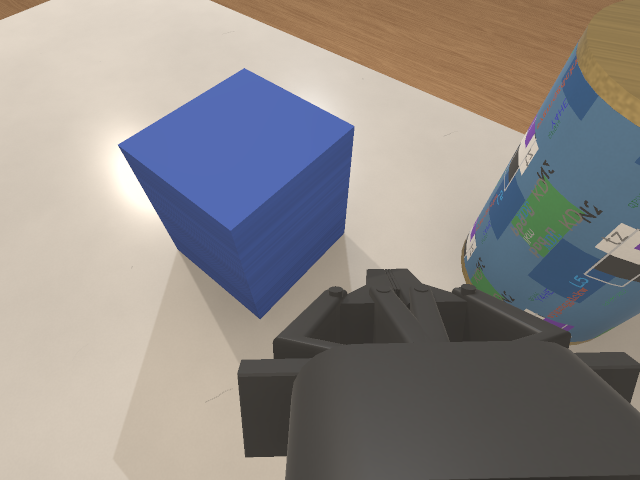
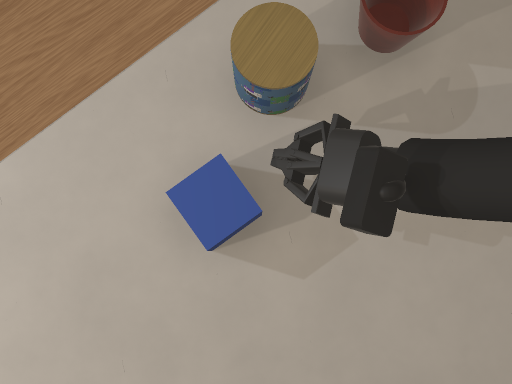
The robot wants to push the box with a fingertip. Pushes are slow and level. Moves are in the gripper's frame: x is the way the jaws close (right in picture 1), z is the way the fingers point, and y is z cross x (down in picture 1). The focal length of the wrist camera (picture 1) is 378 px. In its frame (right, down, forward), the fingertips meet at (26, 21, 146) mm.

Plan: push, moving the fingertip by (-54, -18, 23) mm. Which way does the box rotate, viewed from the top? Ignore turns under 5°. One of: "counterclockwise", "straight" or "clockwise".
clockwise

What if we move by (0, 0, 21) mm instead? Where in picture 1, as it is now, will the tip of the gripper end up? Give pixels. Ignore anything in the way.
(377, 271)

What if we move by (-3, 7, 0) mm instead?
(377, 309)

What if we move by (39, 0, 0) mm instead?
(485, 291)

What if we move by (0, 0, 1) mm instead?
(385, 291)
